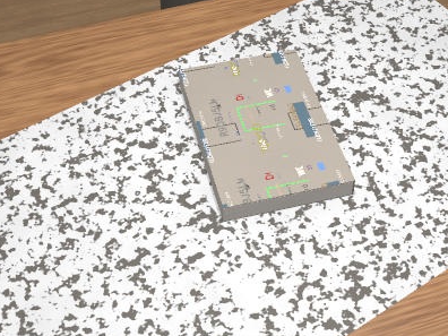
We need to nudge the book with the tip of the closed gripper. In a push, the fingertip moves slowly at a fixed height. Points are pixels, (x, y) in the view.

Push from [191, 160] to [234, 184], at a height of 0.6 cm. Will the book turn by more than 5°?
Yes.
